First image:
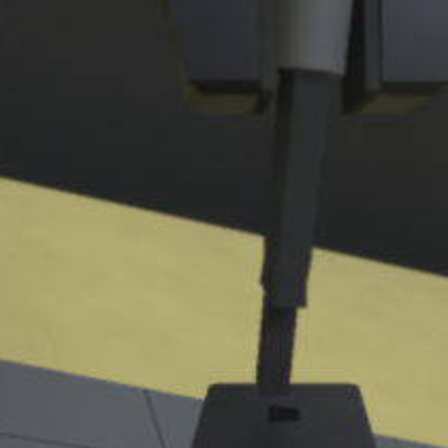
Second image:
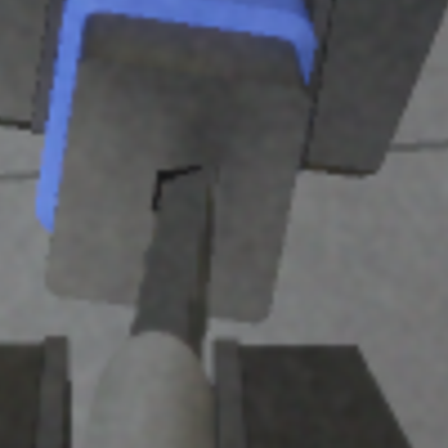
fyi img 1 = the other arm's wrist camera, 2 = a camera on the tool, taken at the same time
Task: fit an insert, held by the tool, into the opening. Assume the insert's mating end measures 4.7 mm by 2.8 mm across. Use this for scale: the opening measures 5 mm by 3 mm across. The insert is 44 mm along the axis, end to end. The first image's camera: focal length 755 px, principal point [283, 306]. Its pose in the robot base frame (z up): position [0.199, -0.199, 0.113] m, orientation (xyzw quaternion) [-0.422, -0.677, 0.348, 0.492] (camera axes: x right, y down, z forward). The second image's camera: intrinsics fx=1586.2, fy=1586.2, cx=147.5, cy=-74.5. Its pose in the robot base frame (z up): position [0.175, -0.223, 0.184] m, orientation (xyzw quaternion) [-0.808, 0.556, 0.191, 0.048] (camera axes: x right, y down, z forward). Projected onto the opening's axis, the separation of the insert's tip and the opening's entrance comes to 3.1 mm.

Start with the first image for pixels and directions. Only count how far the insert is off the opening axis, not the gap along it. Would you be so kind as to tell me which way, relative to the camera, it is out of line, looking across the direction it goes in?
Toward the camera
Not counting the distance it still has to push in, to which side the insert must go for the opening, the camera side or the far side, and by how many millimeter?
To the far side, 1 mm.
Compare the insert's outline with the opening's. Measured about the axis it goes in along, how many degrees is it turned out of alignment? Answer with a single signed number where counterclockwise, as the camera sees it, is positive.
+8 degrees
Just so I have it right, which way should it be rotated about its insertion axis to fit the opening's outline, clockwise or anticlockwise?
Clockwise
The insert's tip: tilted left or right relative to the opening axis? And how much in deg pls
left, 6°
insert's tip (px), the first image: [272, 389]
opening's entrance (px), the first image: [283, 414]
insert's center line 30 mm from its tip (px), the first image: [304, 61]
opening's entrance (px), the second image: [175, 194]
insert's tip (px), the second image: [195, 196]
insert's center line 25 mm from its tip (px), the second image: [162, 392]
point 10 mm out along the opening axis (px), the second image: [177, 261]
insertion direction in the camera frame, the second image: [0.00, -0.27, 0.96]
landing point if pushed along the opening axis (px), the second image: [194, 177]
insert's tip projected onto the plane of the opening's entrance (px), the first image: [272, 419]
